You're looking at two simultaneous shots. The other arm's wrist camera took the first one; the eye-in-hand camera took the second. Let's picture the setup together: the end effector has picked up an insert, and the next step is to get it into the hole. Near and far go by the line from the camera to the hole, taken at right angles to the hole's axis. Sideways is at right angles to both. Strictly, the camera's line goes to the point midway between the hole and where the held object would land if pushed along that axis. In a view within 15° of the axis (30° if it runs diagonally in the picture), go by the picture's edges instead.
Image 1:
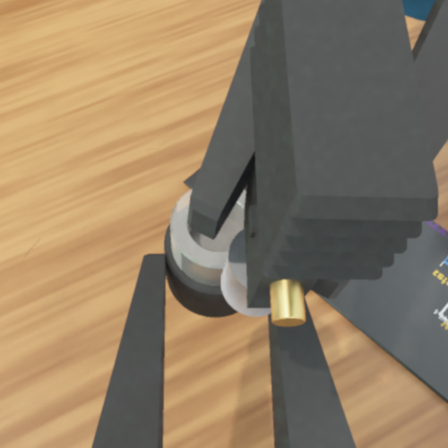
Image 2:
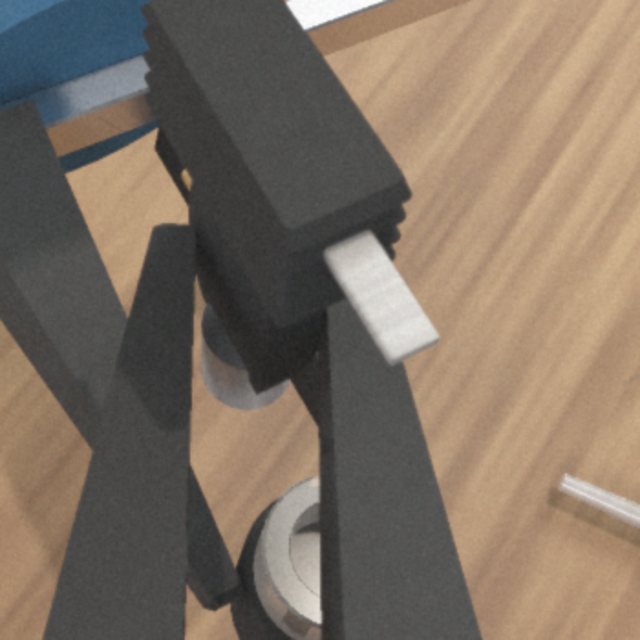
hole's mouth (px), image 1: [218, 222]
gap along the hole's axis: 16.8 mm
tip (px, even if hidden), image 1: [253, 284]
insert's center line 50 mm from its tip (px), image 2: [269, 109]
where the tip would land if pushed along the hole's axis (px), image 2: [231, 423]
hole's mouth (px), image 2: [339, 549]
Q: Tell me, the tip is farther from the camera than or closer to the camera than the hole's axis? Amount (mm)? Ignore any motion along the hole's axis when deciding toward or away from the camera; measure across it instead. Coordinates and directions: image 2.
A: farther, 8.6 mm
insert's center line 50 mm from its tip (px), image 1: [339, 84]
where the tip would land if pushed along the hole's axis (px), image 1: [245, 320]
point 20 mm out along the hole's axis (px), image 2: [371, 494]
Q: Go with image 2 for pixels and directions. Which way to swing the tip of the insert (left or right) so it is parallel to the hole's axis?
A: left
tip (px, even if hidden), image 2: [246, 368]
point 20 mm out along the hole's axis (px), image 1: [222, 166]
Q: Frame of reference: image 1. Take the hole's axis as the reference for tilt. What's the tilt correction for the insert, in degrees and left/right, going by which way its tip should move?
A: 3° right
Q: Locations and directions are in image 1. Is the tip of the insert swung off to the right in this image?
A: No.
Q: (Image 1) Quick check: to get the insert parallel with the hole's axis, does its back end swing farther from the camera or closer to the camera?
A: farther
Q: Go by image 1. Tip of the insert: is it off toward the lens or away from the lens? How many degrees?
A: Away from the lens, 2°
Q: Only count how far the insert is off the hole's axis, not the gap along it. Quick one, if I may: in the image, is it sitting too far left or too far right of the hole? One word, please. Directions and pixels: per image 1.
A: right
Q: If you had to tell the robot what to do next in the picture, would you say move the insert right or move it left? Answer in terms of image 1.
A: I'd say move it left.
